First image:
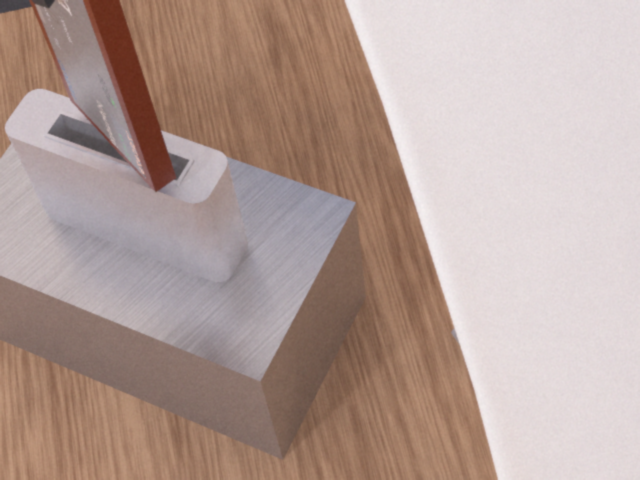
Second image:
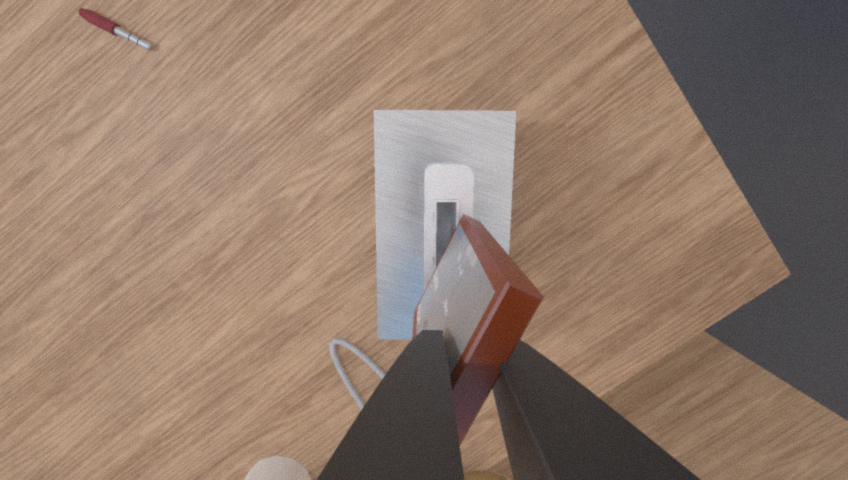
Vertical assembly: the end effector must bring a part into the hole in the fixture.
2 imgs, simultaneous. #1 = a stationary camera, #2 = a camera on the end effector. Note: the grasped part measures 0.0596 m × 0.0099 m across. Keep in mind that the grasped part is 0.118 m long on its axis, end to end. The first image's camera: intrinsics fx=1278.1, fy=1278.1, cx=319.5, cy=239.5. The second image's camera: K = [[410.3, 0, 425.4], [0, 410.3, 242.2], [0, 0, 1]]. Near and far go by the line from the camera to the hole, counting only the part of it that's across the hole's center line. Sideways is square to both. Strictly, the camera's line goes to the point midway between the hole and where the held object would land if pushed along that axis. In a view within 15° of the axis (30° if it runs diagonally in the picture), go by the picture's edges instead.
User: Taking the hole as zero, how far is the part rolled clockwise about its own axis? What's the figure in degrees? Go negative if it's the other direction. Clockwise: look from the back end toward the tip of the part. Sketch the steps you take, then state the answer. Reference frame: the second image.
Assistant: Across its tip, its midline runs from (439, 264) to (453, 270)
Matched to the hole, that would run from (438, 267) to (454, 267)
So it's rolled about 25° clockwise
So: 25

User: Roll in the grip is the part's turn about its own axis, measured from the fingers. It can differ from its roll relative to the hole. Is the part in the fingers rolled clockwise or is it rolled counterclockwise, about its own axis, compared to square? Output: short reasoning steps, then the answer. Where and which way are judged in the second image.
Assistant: Across its tip, its midline runs from (439, 264) to (453, 270)
Square in the fingers, that would run from (438, 267) to (454, 267)
So it's rolled about 25° clockwise
So: clockwise

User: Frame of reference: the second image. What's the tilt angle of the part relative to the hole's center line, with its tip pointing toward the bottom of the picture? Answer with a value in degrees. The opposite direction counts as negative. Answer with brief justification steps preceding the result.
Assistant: Tip at (446, 267)
50 mm back along its center line: (452, 299)
If it were straight, that would be at (452, 299)
The difference has a component of 0.0 px toward the bottom of the picture
At about 2.3 px/mm, that's 0.0 / 2.3 = 0.0 mm
Its back end leans asin(0.0 / 50) = 0° that way
So: 0

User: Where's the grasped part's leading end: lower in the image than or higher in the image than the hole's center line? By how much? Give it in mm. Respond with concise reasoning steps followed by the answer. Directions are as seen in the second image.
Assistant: Tip at (446, 267), hole at (445, 257)
Gap along the axis ≈ 6.5 mm
Pushed straight in, it lands at (445, 264)
Its miss has a component of 6.9 px toward the bottom of the picture
Scale that way ≈ 1.77 px/mm
Offset = 6.9 / 1.77 = 3.9 mm
So: 3.9 mm lower
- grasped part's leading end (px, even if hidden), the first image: (122, 139)
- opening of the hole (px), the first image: (117, 146)
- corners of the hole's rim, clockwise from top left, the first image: (60, 113), (189, 159), (177, 180), (47, 133)
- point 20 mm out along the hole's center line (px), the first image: (106, 116)
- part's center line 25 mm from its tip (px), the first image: (108, 101)
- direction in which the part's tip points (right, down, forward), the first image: [0.08, 0.51, 0.85]
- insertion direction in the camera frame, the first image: [0.08, 0.51, 0.85]
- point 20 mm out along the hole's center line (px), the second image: (447, 266)
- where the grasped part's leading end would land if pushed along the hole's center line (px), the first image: (126, 149)

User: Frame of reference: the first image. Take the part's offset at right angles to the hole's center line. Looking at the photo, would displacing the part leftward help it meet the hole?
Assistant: Yes

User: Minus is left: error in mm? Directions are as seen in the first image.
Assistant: 2.8 mm

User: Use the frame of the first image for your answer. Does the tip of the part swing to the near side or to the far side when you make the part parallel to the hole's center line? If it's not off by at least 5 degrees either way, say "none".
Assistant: none
